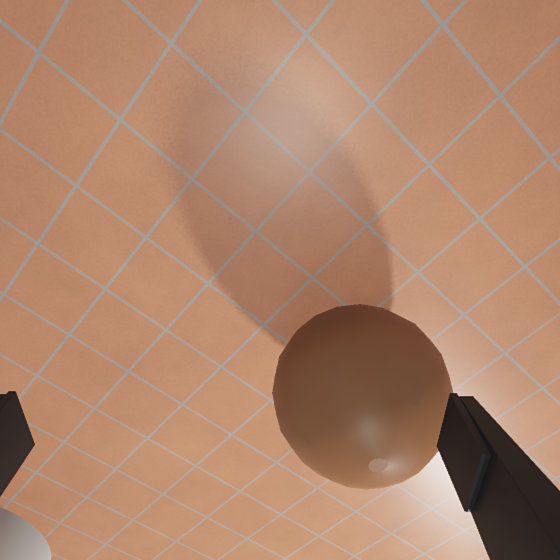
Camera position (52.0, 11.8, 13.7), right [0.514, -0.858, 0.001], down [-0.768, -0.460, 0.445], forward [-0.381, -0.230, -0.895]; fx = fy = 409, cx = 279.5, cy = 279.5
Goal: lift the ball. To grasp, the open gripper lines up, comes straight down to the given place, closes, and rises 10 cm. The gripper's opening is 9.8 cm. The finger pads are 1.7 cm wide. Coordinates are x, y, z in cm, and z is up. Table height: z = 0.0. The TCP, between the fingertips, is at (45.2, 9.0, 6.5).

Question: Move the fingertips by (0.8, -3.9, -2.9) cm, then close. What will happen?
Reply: It's held firmly, and lifts cleanly.

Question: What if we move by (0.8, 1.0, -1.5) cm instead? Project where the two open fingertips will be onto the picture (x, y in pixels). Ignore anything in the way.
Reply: (28, 338) and (412, 340)

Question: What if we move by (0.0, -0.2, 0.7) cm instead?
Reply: (17, 444) and (459, 446)

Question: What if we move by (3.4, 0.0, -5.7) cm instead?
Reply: (152, 221) and (449, 223)

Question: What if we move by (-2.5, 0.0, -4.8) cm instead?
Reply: (80, 363) and (349, 365)

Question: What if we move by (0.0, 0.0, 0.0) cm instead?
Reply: (26, 418) and (442, 419)

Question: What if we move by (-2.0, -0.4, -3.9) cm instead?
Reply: (85, 374) and (370, 376)

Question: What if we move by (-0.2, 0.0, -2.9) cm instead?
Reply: (79, 349) and (403, 351)

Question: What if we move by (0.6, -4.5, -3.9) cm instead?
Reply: (226, 373) and (513, 374)
